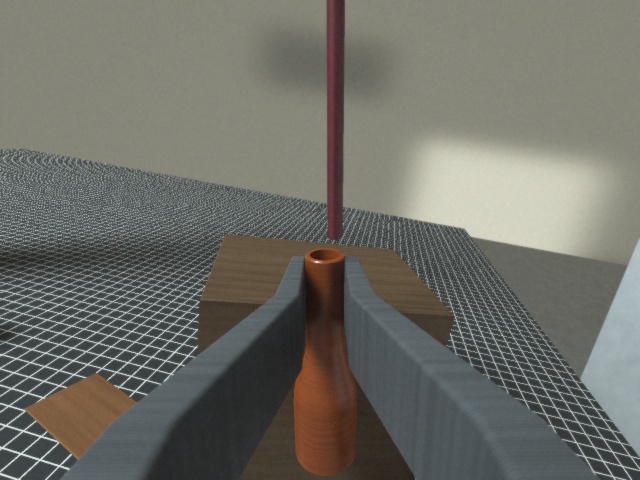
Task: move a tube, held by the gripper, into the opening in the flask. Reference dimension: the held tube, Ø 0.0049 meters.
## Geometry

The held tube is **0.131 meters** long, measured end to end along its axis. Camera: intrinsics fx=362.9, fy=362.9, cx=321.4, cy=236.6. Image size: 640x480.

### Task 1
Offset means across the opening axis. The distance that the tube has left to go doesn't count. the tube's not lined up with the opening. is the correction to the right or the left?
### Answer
to the left
